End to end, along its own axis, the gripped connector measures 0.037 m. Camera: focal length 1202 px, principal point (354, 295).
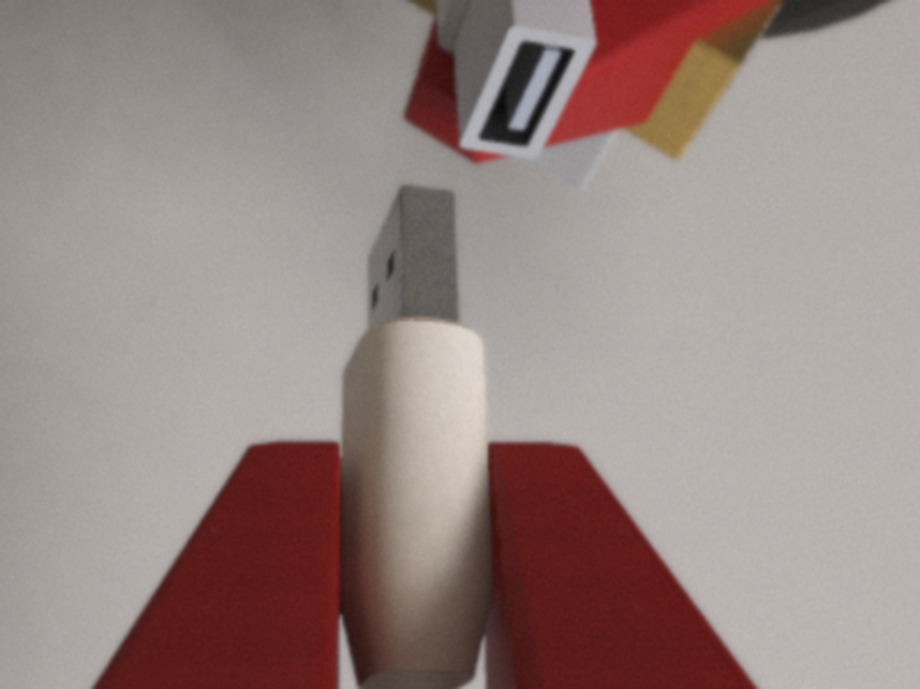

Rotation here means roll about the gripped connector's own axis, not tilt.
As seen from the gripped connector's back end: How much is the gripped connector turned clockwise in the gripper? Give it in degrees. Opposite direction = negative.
13
